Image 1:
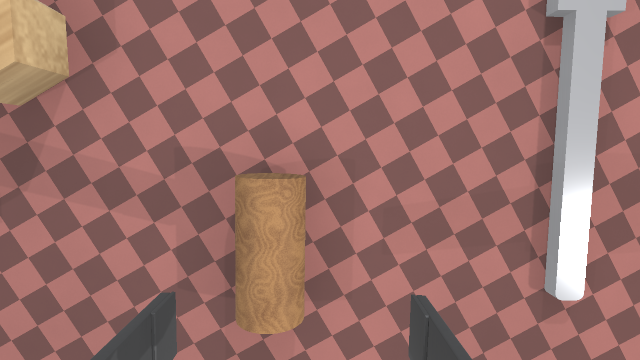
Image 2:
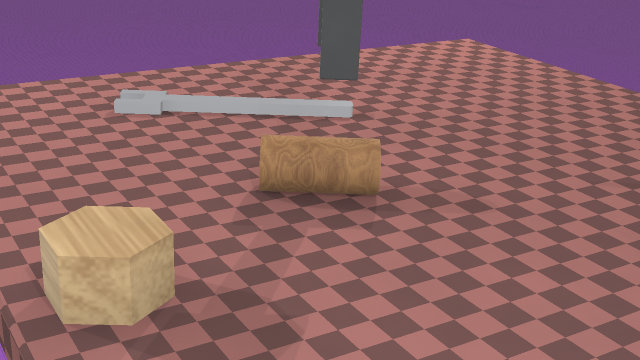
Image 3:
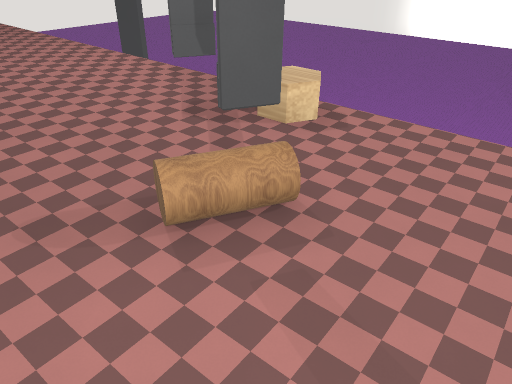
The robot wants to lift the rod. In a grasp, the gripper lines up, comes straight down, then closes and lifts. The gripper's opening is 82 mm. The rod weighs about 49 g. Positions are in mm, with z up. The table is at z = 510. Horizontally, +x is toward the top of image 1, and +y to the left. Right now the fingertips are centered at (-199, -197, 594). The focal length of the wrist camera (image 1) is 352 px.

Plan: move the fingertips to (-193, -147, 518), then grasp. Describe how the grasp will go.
A finger hits the rod on the way in.
